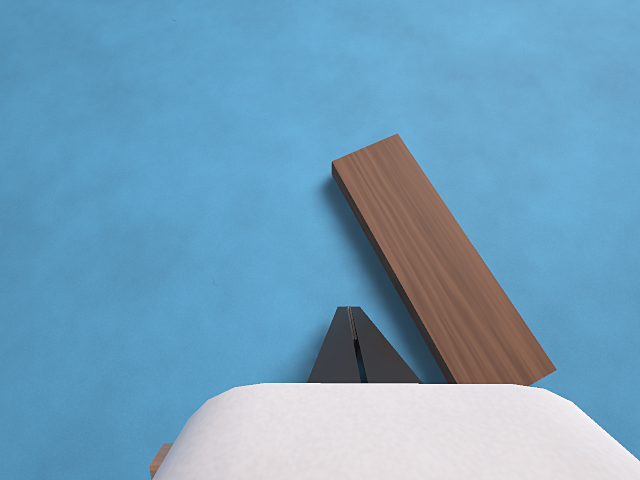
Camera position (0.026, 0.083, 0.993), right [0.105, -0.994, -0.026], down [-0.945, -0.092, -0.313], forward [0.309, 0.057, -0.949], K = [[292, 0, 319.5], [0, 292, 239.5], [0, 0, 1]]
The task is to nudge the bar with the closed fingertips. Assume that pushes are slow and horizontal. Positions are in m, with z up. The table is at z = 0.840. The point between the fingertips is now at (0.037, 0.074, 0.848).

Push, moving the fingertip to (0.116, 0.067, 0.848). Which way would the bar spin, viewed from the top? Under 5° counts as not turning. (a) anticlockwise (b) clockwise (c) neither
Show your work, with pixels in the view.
The push goes from (348, 314) to (371, 172).
In the view, it goes mostly up.
The center of mass is at (426, 256).
The push's line passes left of the center of mass.
Pushing up, left of the center of mass, turns it clockwise.
Answer: b

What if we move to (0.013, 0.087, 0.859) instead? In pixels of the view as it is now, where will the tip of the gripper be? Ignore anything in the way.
(315, 368)

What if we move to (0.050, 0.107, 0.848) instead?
(285, 282)

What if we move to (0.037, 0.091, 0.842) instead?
(314, 311)

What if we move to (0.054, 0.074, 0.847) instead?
(349, 279)
